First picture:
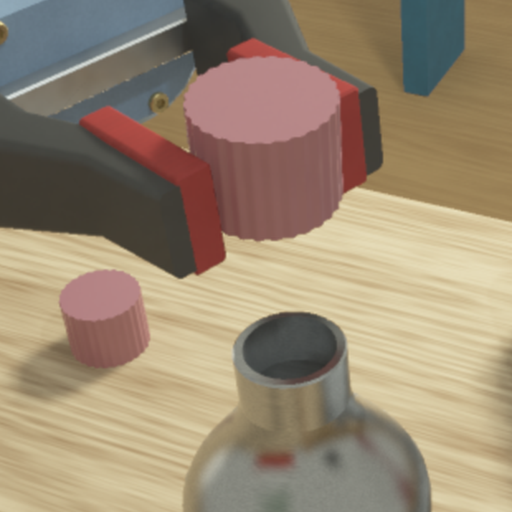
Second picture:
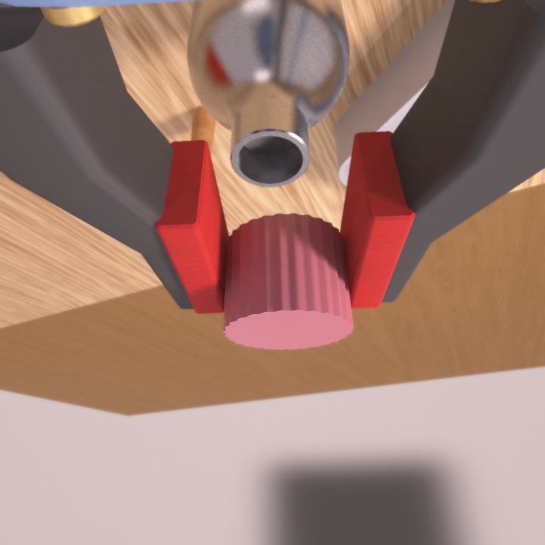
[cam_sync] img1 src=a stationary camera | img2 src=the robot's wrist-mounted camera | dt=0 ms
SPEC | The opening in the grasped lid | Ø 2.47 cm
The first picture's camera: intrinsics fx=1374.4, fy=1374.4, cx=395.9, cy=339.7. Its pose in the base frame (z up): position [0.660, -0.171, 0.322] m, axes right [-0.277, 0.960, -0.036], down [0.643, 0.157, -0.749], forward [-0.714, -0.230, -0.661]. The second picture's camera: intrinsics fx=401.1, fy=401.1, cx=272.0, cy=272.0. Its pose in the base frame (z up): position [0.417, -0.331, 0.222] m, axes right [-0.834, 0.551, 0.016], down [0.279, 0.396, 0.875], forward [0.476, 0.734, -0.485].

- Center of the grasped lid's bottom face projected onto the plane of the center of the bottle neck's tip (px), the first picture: (284, 326)
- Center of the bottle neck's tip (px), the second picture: (270, 161)
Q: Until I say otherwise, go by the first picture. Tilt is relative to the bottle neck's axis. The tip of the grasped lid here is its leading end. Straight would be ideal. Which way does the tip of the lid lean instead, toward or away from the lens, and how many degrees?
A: Away from the lens, 2°
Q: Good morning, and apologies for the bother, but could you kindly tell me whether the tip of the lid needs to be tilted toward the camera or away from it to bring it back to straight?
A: Toward
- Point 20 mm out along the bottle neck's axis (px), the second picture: (271, 215)
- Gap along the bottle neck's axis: 33.6 mm
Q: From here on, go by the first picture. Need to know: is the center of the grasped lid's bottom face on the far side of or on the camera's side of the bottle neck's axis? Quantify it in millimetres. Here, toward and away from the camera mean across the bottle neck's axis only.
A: 6.5 mm to the far side
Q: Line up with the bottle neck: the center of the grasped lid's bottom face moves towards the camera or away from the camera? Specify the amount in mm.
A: 6.5 mm towards
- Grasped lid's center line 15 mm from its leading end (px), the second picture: (287, 303)
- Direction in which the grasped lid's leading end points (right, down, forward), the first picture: [0.00, 0.73, 0.69]
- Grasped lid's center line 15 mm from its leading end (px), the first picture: (264, 130)
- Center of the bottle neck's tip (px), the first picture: (289, 347)
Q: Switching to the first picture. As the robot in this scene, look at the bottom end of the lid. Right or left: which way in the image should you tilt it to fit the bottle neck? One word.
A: right
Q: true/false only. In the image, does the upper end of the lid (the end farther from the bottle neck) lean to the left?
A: false
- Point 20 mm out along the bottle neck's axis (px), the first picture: (280, 270)
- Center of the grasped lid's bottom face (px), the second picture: (284, 246)
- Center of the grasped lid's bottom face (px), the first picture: (269, 194)
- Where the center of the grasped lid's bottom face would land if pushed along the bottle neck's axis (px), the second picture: (281, 146)
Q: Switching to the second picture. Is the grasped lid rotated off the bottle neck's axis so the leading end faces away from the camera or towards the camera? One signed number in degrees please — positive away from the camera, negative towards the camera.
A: -3
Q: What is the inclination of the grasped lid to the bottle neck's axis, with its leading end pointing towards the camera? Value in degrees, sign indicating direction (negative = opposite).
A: +3
